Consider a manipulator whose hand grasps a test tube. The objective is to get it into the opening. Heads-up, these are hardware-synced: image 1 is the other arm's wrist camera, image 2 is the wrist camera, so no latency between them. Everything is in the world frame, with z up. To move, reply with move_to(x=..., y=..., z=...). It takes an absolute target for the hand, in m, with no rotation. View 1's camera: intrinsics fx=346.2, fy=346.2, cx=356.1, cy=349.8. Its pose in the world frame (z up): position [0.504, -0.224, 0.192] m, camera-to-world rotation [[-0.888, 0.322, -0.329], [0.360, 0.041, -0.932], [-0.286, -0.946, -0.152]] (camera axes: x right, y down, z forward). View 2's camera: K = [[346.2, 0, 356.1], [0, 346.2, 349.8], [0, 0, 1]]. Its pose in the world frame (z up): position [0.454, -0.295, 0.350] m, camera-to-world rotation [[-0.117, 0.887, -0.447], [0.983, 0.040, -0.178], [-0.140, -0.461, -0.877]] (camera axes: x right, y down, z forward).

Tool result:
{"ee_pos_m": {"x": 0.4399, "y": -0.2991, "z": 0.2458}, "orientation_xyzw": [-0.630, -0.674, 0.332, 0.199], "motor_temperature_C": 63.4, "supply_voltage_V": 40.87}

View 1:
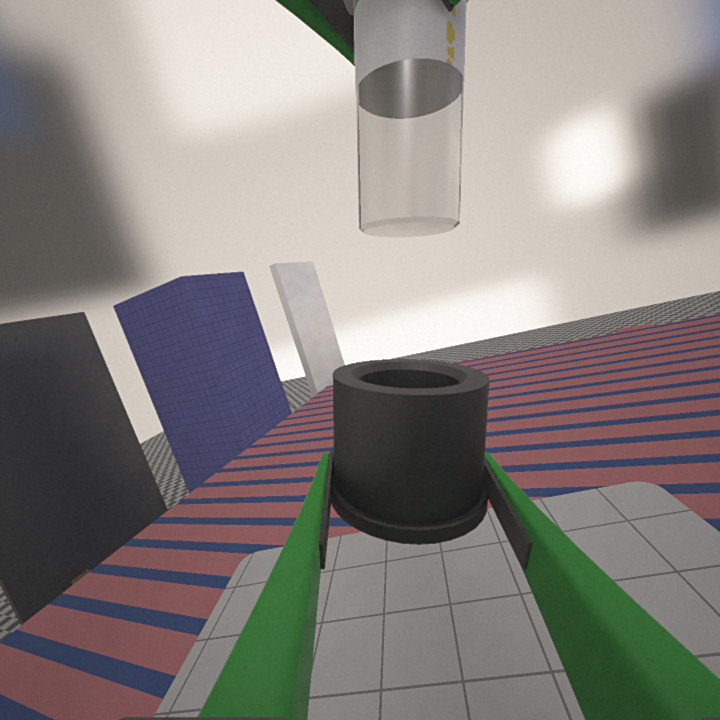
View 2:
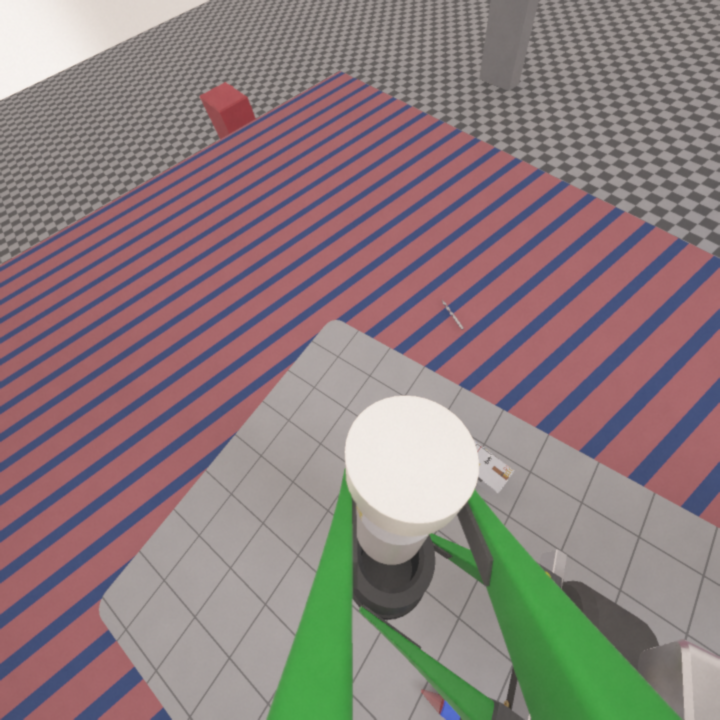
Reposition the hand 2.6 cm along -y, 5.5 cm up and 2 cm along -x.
move_to(x=0.4199, y=-0.3251, z=0.3008)
